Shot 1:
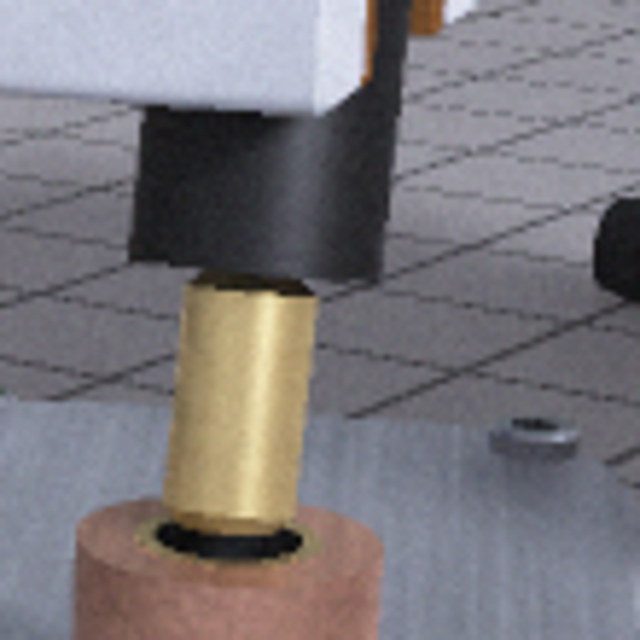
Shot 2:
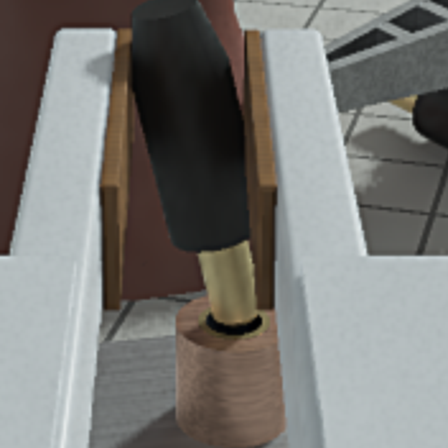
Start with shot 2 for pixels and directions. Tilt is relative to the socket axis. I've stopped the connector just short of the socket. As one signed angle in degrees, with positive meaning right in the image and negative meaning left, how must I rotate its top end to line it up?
13°
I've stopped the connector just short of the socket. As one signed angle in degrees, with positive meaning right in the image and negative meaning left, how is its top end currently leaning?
-13°
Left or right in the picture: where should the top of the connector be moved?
Right
